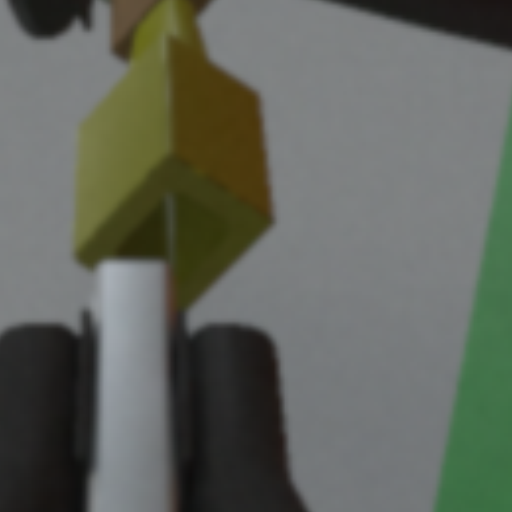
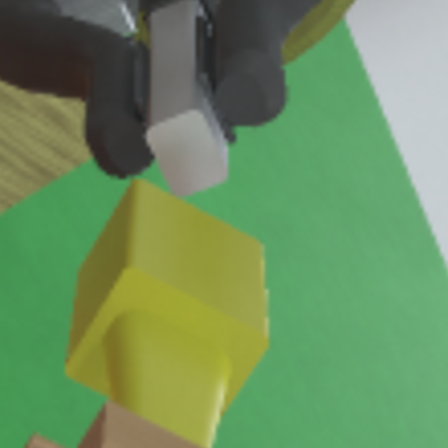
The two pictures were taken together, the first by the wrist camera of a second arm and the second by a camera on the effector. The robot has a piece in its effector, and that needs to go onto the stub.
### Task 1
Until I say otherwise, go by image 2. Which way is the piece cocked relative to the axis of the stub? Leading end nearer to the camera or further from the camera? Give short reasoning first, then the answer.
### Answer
Leading end at [169, 259]
30 mm back along its center line: [165, 397]
If it were straight, that would be at [169, 412]
The difference has a component of 15.1 px nearer to the camera
At about 9.5 px/mm, that's 15.1 / 9.5 = 1.6 mm
Its rear end leans asin(1.6 / 30) = 3° that way, so its leading end points further from the camera
Final answer: further
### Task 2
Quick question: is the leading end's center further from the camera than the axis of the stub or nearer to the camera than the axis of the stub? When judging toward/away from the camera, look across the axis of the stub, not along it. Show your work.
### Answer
Image 2: leading end at [169, 259], stub at [187, 154]
Image 1: leading end at [173, 241], stub at [134, 306]
Let g be the gap along the axis, d the offset away from image 2's camera, and s the offset to the right in image 2
s ≈ -1.9 mm
In image 2 it looks 10.7 mm out along the axis: 0.41 g + 0.91 d + 0.01 s = 10.7
In image 1 it looks 6.1 mm out along the axis: 0.58 g - 0.75 d - 0.31 s = 6.1
Solving: g = 15.6 mm, d = 4.7 mm
Final answer: further
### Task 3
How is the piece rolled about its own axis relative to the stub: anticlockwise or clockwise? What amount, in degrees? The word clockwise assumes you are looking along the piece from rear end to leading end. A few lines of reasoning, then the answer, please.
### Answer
Across its leading end, its midline runs from [104, 225] to [234, 293]
Matched to the stub, that would run from [139, 196] to [198, 321]
So it's rolled about 37° anticlockwise
Final answer: 37° anticlockwise
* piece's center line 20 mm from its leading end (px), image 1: [168, 124]
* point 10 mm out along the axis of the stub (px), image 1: [134, 241]
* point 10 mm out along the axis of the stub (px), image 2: [187, 194]
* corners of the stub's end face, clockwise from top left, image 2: [141, 130], [199, 106], [232, 178], [175, 200]
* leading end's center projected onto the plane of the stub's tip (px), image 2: [169, 194]
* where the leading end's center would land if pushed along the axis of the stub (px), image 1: [176, 340]
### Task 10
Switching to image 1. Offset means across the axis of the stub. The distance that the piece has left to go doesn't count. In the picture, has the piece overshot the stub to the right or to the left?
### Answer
It has overshot to the right.
